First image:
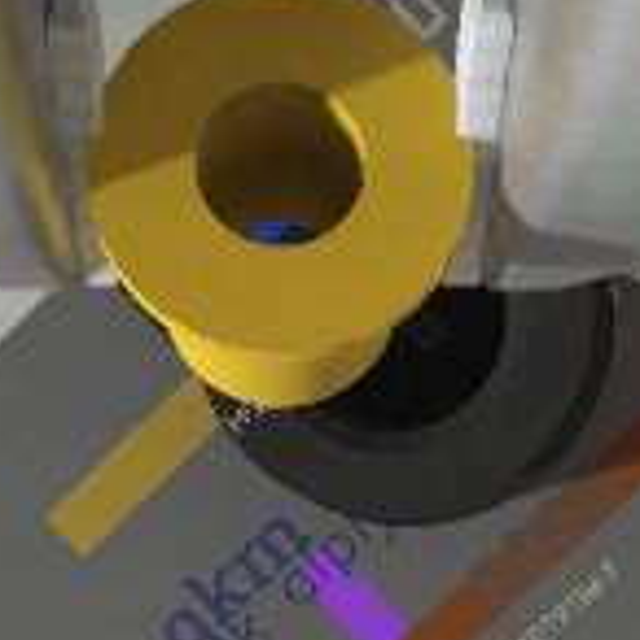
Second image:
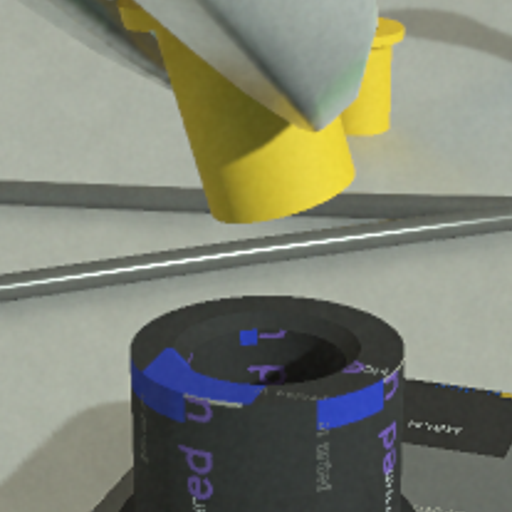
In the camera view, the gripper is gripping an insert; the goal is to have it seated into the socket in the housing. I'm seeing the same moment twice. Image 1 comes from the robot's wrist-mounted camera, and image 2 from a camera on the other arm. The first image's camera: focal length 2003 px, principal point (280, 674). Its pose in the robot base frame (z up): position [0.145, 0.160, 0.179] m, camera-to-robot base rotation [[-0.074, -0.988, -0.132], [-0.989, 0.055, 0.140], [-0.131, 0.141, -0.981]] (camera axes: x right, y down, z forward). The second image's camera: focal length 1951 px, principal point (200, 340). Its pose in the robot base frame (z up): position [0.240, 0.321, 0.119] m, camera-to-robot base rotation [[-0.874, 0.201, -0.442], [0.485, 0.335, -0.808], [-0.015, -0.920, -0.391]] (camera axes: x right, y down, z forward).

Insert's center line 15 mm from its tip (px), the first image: (280, 206)
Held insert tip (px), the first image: (280, 291)
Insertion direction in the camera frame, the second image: [0.01, 0.92, 0.39]
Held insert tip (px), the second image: (282, 192)
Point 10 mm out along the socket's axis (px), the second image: (266, 250)
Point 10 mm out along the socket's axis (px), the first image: (376, 310)
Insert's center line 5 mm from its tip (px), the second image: (268, 141)
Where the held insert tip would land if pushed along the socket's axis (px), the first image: (314, 304)

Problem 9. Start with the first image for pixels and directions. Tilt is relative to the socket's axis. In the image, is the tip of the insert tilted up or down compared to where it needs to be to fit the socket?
down

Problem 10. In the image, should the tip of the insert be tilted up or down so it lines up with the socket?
up
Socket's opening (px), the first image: (389, 316)
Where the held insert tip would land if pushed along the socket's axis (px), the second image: (282, 366)
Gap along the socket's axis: 17.4 mm
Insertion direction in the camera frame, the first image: [0.13, -0.14, 0.98]

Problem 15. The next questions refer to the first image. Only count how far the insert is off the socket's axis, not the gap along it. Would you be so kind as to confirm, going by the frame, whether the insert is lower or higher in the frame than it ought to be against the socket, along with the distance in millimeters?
Higher, 0.8 mm

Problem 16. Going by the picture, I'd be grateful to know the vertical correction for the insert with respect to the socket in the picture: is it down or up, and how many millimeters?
Down, 0.8 mm

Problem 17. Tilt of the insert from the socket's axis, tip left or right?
Left
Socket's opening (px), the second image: (267, 346)
